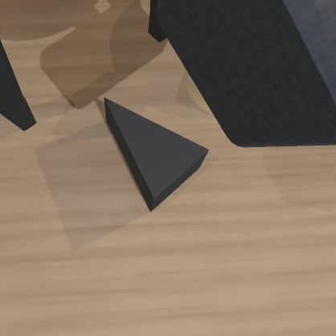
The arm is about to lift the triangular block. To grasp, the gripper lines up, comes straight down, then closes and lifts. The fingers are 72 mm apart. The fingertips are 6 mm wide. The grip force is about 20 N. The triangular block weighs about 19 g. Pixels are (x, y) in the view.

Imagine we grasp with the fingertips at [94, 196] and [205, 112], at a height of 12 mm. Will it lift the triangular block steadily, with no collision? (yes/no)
yes
